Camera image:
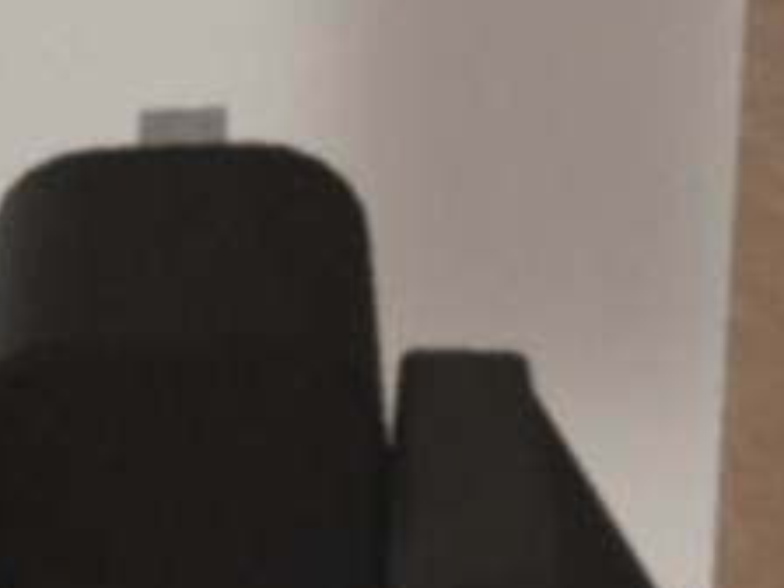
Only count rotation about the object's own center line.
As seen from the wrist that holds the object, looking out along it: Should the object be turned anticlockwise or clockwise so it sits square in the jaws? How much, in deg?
5° clockwise
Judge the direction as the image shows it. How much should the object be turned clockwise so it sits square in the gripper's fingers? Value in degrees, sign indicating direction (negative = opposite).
5
